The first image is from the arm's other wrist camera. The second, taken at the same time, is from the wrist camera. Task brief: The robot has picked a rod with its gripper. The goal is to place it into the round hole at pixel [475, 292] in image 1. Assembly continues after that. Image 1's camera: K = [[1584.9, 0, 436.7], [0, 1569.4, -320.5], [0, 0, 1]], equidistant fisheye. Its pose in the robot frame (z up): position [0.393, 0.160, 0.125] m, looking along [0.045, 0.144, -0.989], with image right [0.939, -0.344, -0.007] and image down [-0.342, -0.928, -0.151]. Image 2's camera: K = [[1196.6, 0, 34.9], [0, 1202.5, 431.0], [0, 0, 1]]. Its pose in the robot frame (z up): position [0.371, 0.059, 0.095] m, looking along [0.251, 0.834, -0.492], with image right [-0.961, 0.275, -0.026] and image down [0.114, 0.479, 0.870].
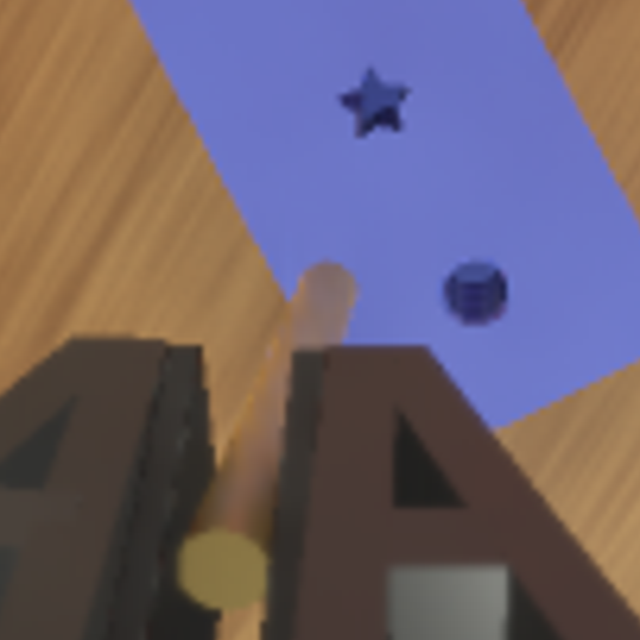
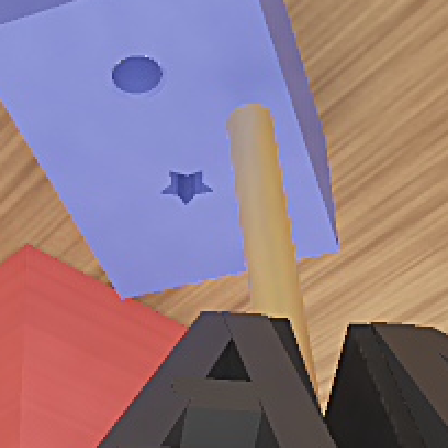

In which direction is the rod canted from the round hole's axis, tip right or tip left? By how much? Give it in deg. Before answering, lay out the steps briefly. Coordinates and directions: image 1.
Tip at [328, 289]
30 mm back along its center line: [264, 460]
If it were straight, that would be at [282, 425]
The difference has a component of 18.8 px left
At about 20.2 px/mm, that's 18.8 / 20.2 = 0.9 mm
Its back end leans asin(0.9 / 30) = 2° that way, so its tip points right
Final answer: 2° right
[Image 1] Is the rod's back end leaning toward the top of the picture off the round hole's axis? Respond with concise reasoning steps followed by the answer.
Tip at [328, 289]
30 mm back along its center line: [264, 460]
If it were straight, that would be at [282, 425]
The difference has a component of 36.5 px toward the bottom of the picture
At about 18.29 px/mm, that's 36.5 / 18.29 = 2.0 mm
Its back end leans asin(2.0 / 30) = 4° that way, so its tip points toward the top of the picture
Final answer: no
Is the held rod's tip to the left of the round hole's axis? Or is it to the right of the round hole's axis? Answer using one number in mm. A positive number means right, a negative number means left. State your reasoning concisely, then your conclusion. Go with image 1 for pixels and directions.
Tip at [328, 289], round hole at [475, 292]
Gap along the axis ≈ 3.2 mm
Pushed straight in, it lands at [331, 278]
Its miss has a component of 144.4 px left
Scale that way ≈ 14.44 px/mm
Offset = 144.4 / 14.44 = 10.0 mm
Final answer: -10.0
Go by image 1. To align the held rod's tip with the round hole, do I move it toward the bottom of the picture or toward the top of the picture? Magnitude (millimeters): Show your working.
Tip at [328, 289], round hole at [475, 292]
Gap along the axis ≈ 3.2 mm
Pushed straight in, it lands at [331, 278]
Its miss has a component of 12.5 px toward the top of the picture
Scale that way ≈ 13.57 px/mm
Offset = 12.5 / 13.57 = 0.9 mm
Final answer: 0.9 mm down
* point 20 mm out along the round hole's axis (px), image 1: [481, 371]
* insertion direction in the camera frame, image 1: [0.01, 0.15, 0.99]
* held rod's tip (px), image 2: [248, 121]
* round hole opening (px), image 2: [137, 78]
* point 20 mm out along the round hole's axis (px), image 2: [141, 260]
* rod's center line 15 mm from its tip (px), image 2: [268, 250]
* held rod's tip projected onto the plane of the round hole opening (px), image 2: [246, 94]
